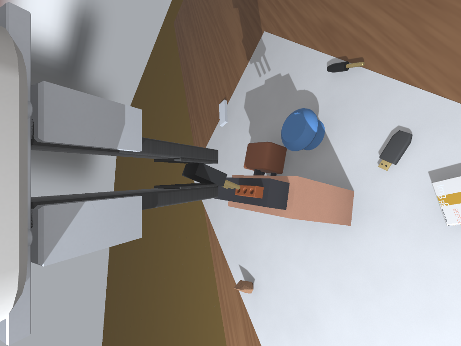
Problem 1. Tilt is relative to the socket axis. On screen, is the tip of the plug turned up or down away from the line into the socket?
down

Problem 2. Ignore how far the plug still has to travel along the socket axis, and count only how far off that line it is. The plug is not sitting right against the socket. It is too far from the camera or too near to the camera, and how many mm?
Too far from the camera, by 5.8 mm.

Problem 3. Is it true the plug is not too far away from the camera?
No

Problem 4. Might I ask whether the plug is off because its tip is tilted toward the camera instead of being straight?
Yes

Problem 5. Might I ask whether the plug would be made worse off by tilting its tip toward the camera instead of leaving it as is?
Yes

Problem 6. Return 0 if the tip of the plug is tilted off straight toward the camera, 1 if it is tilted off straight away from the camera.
0
